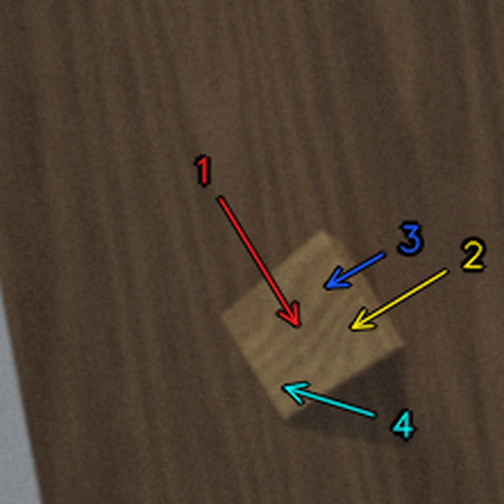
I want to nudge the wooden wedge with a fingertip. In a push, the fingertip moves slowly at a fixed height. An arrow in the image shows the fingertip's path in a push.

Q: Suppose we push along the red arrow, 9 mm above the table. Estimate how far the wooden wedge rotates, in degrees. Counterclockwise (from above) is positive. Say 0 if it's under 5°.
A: 25
